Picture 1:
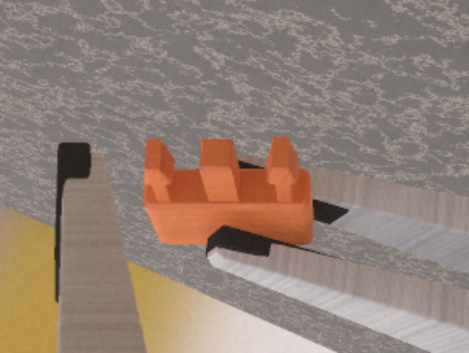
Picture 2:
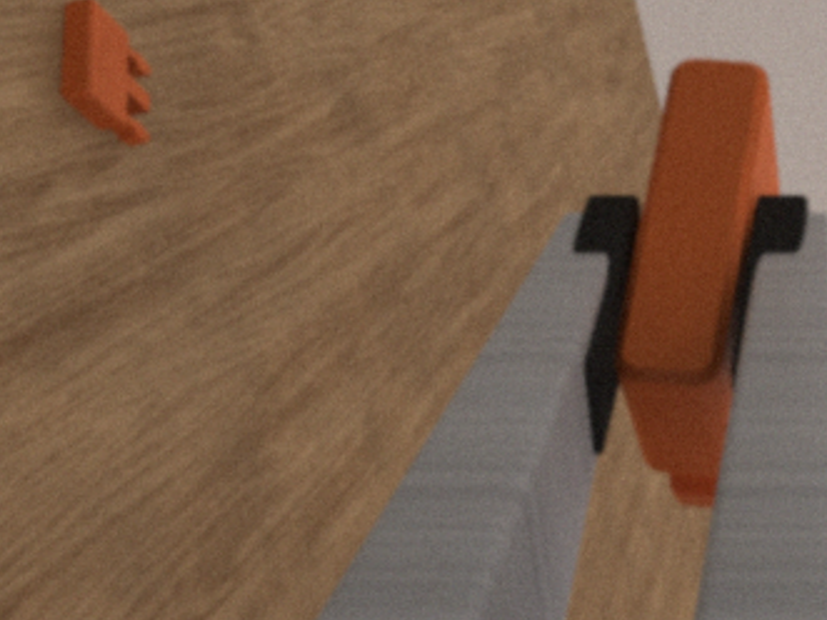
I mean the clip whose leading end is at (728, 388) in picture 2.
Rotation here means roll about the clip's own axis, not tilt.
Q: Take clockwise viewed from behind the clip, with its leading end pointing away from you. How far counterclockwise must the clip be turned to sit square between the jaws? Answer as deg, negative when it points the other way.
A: +5
